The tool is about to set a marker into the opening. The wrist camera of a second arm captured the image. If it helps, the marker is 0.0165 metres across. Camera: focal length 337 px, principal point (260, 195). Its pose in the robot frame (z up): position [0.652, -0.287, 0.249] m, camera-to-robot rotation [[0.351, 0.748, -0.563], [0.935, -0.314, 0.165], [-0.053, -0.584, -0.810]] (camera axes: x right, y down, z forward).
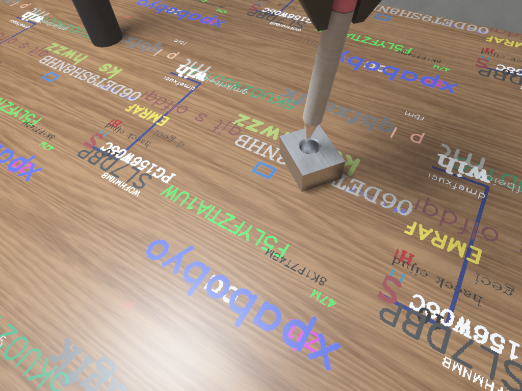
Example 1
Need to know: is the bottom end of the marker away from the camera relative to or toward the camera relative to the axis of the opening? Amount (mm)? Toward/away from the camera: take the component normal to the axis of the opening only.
toward, 2 mm

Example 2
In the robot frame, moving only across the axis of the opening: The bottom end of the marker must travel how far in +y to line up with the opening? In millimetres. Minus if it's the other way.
+4

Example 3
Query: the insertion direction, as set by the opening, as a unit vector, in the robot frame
[0.00, 0.00, -1.00]

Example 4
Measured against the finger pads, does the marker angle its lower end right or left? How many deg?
left, 6°

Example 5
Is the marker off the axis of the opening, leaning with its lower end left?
yes

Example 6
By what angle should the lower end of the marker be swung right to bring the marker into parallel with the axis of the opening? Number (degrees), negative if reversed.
+7

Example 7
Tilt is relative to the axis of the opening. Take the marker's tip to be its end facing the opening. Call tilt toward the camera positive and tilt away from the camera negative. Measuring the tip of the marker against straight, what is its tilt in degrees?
-3°

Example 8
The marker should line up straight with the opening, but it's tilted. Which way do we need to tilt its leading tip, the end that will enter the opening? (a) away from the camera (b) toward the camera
b
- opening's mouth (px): (310, 145)
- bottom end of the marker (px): (306, 141)
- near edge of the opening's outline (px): (309, 153)
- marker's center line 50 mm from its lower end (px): (317, 98)
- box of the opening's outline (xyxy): [300, 138, 320, 153]
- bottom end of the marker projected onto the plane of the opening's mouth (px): (306, 146)
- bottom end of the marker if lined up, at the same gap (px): (310, 140)
